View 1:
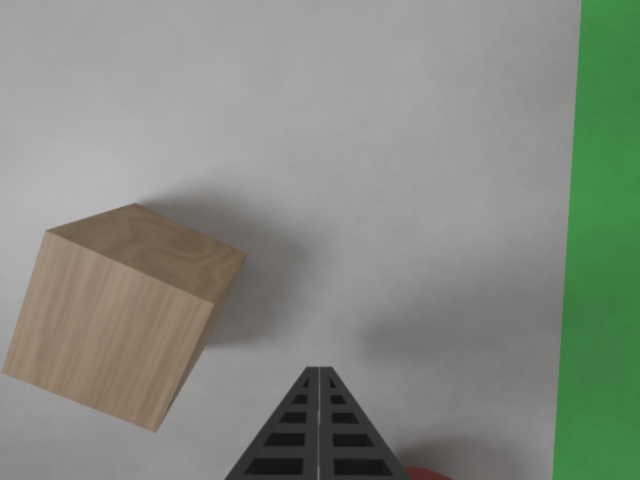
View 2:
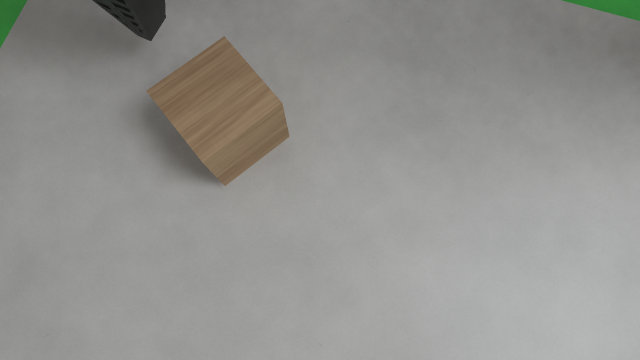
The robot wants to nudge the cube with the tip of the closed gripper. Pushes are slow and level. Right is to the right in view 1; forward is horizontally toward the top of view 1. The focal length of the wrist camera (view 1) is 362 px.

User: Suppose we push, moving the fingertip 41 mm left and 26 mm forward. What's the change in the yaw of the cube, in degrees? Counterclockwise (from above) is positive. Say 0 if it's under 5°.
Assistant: 21

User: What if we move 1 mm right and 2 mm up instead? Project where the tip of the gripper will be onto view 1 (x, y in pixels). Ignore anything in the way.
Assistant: [320, 391]

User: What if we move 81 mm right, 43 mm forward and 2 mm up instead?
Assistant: [592, 264]

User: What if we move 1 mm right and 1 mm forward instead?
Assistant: [321, 384]
